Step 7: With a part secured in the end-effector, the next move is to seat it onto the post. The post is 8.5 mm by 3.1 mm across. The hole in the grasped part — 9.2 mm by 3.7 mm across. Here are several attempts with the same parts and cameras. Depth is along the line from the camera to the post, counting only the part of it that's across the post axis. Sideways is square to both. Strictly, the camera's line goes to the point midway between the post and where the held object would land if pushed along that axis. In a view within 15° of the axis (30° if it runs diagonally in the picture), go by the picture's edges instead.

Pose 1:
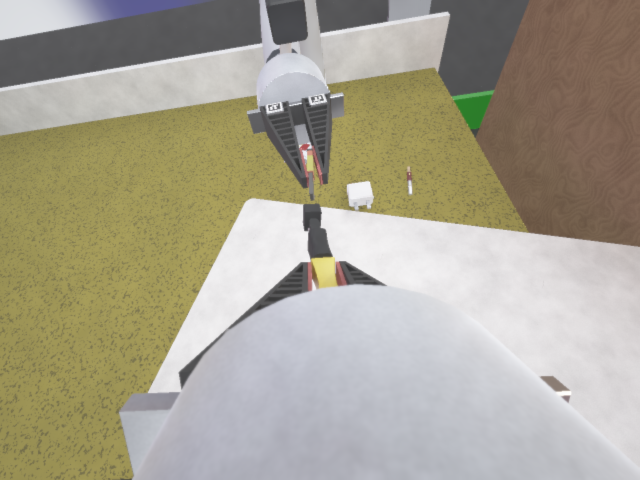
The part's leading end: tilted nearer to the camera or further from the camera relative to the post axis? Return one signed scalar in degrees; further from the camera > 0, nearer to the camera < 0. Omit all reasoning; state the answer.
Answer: +12
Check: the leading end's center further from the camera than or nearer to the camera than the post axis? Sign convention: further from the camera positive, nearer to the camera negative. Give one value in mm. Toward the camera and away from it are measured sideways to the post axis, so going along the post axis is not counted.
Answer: +5
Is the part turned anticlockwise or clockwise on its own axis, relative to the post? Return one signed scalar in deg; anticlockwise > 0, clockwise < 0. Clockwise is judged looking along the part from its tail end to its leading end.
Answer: -10
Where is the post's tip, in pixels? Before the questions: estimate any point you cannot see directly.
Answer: (311, 197)
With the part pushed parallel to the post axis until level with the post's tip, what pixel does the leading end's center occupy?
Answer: (310, 201)
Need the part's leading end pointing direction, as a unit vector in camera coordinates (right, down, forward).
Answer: [-0.15, -0.65, 0.75]

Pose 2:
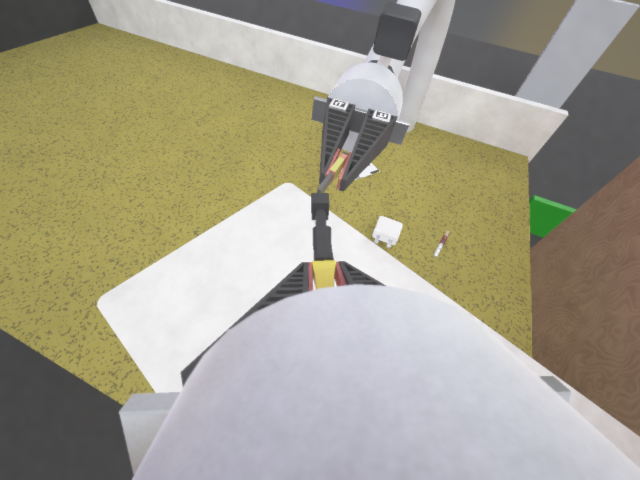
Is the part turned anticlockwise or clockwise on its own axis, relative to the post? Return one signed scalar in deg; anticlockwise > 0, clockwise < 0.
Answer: +6
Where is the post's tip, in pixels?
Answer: (318, 193)
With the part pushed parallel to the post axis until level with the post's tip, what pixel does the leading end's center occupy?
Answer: (323, 195)
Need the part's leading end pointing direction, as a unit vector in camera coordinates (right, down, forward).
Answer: [-0.04, -0.80, 0.60]

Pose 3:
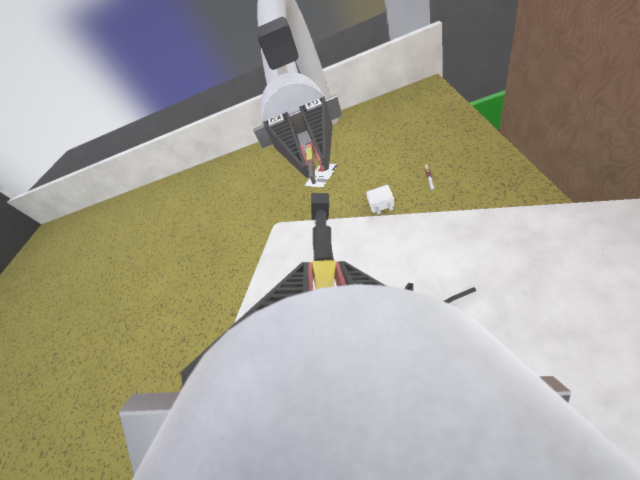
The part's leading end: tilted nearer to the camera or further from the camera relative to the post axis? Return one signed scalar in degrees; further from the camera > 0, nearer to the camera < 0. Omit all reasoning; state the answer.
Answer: -8
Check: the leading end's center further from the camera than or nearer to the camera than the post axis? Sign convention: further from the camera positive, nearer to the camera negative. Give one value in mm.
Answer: -1
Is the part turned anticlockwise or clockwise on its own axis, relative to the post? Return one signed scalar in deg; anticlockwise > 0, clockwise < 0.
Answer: -19
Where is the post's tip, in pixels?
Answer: (312, 180)
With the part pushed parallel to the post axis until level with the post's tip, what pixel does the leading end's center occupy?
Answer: (317, 179)
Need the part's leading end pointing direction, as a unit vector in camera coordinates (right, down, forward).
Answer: [-0.04, -0.80, 0.60]

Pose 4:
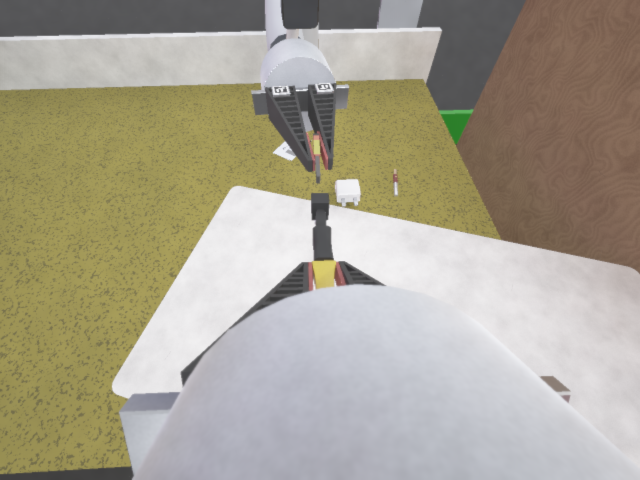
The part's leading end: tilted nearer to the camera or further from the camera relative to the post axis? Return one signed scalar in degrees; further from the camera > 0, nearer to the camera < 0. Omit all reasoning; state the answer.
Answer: 0
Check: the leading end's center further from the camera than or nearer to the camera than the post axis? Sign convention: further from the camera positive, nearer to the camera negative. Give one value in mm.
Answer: 0
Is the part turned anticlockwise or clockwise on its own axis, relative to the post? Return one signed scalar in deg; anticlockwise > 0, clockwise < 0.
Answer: 0
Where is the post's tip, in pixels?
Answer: (318, 179)
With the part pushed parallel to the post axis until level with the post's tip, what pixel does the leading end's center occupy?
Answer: (318, 179)
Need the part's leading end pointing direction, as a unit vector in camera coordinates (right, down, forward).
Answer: [-0.04, -0.80, 0.60]

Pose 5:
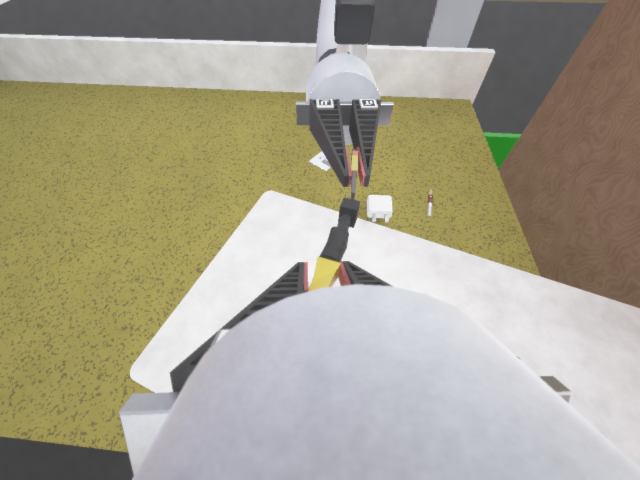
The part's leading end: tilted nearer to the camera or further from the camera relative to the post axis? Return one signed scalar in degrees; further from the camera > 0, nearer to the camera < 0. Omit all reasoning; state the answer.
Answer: +3
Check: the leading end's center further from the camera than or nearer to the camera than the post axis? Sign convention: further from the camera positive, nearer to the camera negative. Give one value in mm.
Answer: 0
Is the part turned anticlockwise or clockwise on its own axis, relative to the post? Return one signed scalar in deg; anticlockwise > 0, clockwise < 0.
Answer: 0
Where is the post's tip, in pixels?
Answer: (352, 196)
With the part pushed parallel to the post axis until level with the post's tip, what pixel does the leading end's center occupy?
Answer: (351, 196)
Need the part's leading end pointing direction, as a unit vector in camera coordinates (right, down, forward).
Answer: [0.31, -0.71, 0.63]

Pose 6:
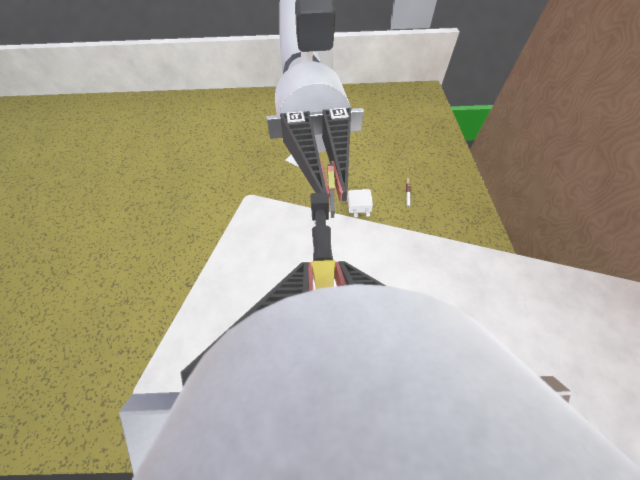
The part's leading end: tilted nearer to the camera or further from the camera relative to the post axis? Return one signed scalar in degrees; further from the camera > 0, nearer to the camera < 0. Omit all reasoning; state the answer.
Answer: +2
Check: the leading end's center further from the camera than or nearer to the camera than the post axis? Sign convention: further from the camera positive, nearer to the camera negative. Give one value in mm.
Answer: -20
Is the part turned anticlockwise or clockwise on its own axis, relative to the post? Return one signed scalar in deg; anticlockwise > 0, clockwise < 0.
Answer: +2
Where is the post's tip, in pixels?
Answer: (332, 215)
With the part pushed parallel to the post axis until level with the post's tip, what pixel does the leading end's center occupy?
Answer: (319, 198)
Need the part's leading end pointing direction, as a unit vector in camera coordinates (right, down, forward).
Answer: [-0.04, -0.80, 0.60]

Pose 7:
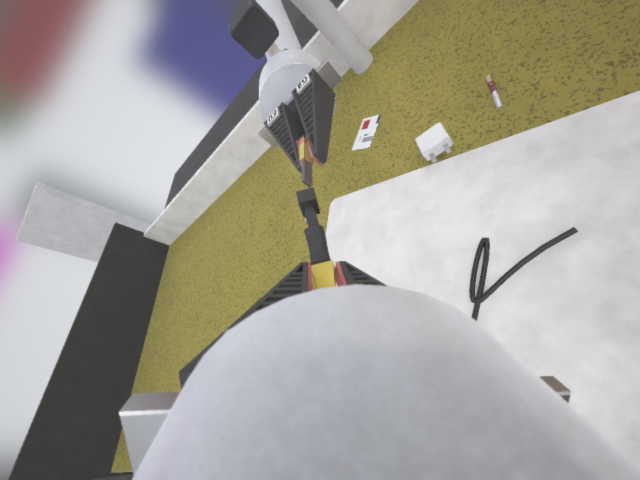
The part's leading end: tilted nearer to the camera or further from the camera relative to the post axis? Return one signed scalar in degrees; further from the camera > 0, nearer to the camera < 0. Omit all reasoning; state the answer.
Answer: -6
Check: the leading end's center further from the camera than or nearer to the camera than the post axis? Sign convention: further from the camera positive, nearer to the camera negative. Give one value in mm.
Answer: 0
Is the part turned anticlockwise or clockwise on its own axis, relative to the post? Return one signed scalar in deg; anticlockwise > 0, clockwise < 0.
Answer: -32
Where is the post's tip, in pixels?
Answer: (307, 184)
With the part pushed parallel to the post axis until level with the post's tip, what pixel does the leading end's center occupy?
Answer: (306, 184)
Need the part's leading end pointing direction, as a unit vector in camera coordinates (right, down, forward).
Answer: [-0.19, -0.85, 0.50]

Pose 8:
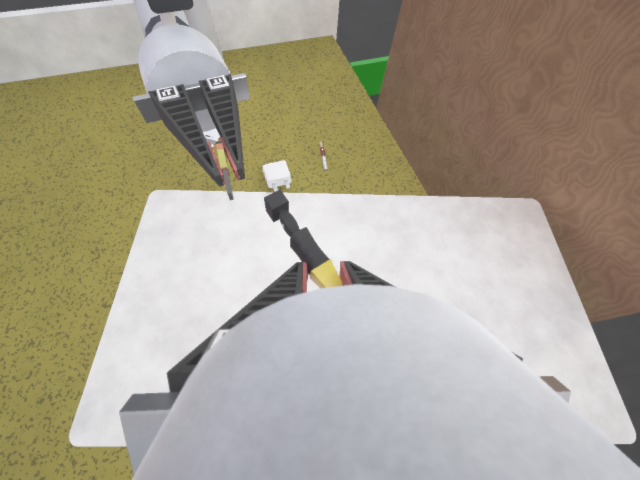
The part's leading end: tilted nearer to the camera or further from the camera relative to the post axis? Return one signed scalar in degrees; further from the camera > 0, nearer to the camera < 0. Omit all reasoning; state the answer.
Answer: -7
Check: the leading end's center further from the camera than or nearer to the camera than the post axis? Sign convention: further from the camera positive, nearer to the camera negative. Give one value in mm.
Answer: -15
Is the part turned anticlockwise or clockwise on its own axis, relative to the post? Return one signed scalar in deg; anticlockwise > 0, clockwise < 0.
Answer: 0
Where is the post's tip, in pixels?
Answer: (230, 197)
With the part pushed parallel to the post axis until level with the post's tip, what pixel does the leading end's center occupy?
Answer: (265, 175)
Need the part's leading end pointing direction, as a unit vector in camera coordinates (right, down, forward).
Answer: [-0.56, -0.78, 0.29]
